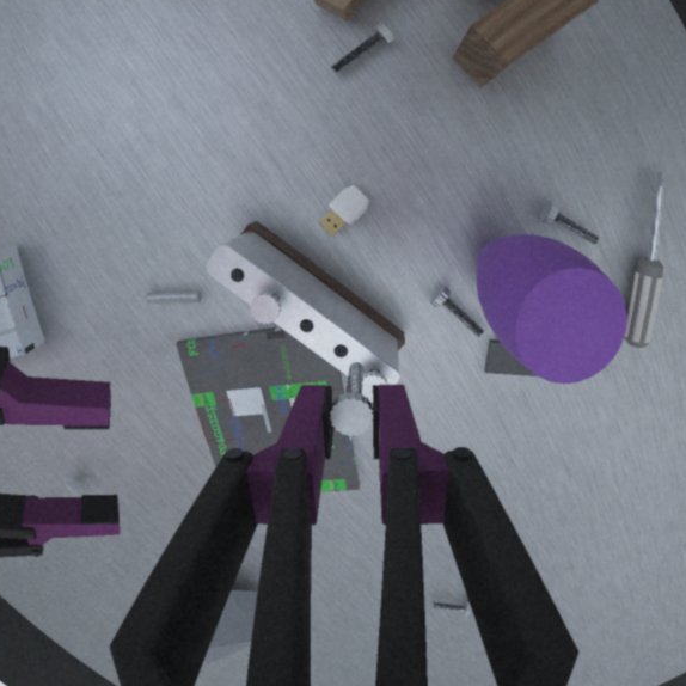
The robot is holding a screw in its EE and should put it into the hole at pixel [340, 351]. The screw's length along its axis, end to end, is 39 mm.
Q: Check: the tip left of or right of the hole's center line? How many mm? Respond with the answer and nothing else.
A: right, 8 mm
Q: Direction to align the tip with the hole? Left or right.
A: left
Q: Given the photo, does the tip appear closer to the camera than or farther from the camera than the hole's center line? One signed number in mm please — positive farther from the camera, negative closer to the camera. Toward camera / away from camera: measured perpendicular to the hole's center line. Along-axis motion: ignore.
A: -13
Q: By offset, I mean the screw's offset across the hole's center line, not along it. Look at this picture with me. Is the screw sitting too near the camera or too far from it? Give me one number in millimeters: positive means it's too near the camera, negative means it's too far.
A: +13 mm
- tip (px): (356,368)
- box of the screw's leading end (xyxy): [349, 361, 363, 374]
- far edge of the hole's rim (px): (339,357)
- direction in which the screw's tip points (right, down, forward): [0.01, -0.46, 0.89]
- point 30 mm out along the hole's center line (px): (334,376)
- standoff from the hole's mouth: 45 mm
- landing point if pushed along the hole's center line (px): (362,330)
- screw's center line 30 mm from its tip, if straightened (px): (350,404)
